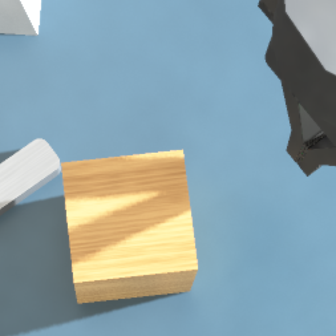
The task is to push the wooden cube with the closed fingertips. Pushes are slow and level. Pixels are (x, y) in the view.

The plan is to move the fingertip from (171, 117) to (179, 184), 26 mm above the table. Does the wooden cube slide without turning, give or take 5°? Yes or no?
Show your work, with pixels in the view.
In the view, it goes mostly down.
The center of mass is at (128, 229).
The push's line passes right of the center of mass.
Pushing down, right of the center of mass, turns it clockwise.
Answer: No
